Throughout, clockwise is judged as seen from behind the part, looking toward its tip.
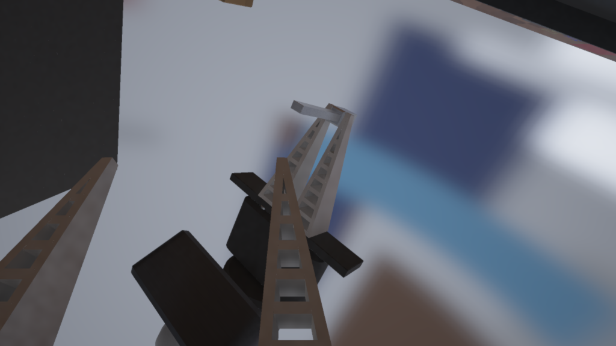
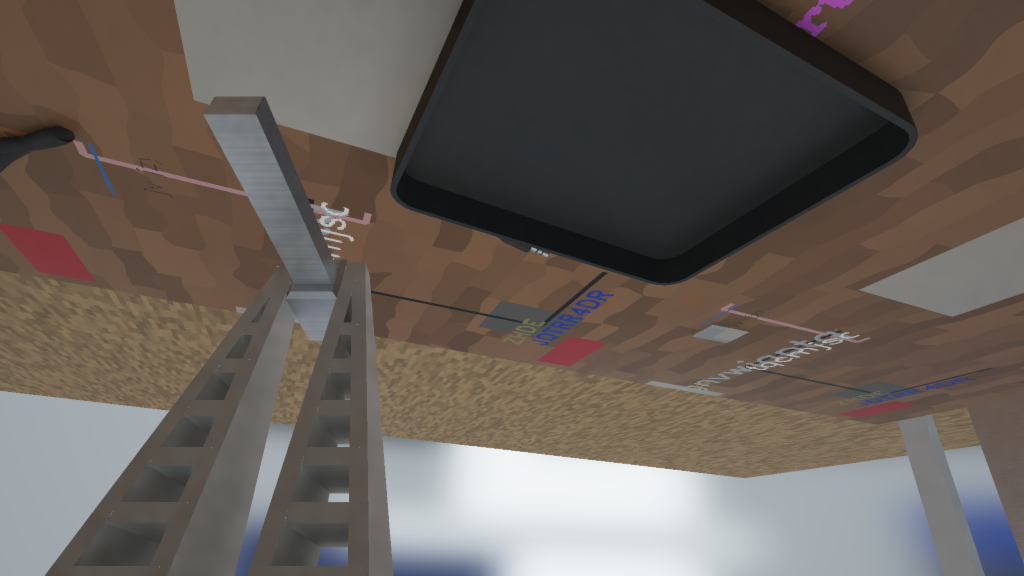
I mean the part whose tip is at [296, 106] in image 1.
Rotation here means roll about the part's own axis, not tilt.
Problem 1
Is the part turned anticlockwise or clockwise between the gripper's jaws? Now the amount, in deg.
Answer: 0 deg
